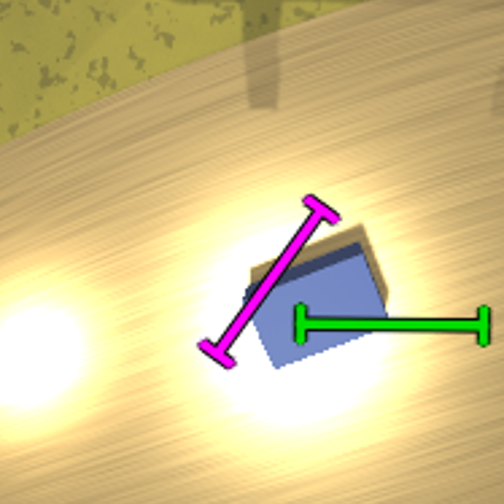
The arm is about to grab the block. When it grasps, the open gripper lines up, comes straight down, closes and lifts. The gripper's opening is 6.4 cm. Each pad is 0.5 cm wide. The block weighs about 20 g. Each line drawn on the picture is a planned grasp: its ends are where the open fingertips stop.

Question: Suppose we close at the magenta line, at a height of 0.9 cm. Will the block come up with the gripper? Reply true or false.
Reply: false
